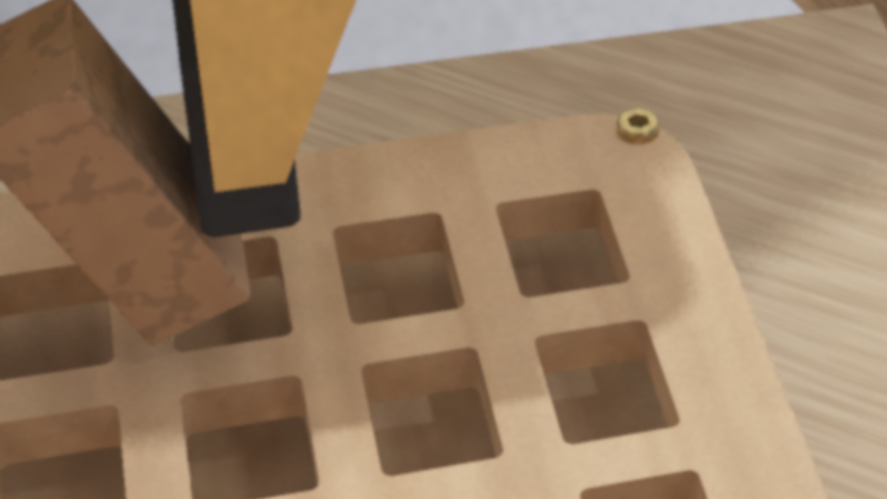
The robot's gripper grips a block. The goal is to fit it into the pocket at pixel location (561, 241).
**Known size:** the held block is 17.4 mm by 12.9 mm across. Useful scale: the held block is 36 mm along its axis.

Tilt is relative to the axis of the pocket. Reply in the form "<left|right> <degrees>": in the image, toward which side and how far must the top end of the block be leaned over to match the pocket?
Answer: right 24.1
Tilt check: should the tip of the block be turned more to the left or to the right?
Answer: left
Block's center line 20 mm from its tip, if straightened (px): (176, 137)
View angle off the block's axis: 52.0°
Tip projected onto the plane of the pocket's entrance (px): (200, 316)
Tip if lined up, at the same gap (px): (561, 199)
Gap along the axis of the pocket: 6.9 mm
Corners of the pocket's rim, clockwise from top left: (493, 203), (599, 188), (632, 281), (521, 299)
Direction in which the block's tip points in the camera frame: [0.34, 0.66, 0.67]
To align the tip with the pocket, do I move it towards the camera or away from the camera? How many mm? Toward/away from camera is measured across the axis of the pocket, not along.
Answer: 7.8 mm away
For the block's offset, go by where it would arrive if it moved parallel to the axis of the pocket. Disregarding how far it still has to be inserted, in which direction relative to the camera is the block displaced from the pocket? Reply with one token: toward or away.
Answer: toward
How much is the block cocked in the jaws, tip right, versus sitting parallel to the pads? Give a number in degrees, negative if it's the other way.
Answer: +24.3
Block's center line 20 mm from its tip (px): (101, 162)
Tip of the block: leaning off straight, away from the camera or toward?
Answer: Away
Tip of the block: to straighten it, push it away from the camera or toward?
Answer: Toward
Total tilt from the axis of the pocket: 24.4°
